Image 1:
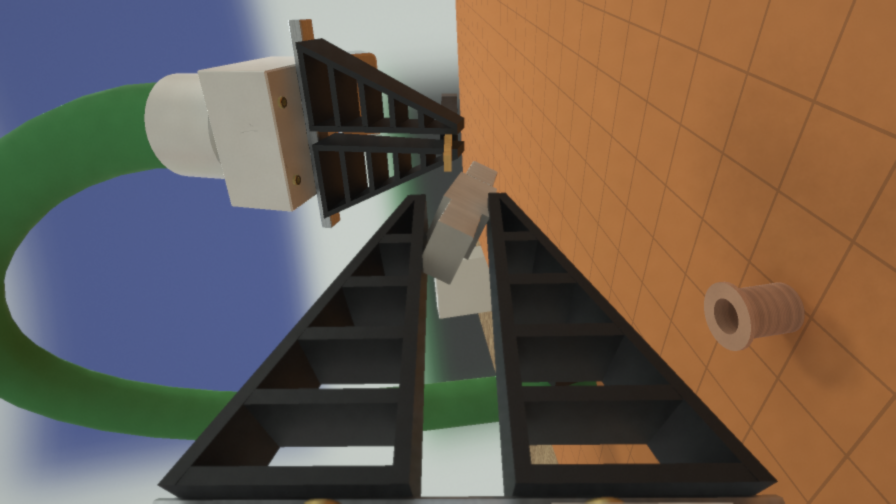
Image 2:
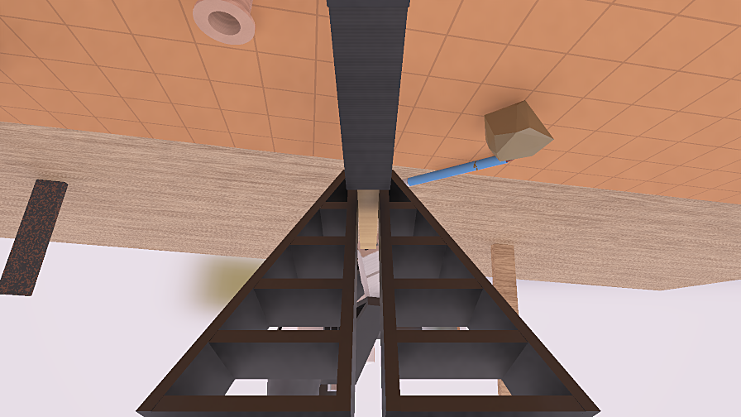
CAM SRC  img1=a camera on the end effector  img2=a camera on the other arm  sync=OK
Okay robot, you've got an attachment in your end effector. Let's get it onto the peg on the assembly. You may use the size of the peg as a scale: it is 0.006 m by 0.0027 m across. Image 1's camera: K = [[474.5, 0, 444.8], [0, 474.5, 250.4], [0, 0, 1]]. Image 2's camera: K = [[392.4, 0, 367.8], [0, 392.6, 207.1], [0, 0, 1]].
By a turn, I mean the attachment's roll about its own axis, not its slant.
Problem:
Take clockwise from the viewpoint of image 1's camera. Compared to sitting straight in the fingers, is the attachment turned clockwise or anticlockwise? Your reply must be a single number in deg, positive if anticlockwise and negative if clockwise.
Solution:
-25
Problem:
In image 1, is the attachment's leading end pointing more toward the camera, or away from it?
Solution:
Away
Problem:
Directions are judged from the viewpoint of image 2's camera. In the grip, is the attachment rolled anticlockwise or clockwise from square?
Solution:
Anticlockwise
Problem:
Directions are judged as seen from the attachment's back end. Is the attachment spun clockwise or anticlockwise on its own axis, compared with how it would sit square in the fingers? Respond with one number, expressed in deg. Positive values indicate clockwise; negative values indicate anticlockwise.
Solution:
25
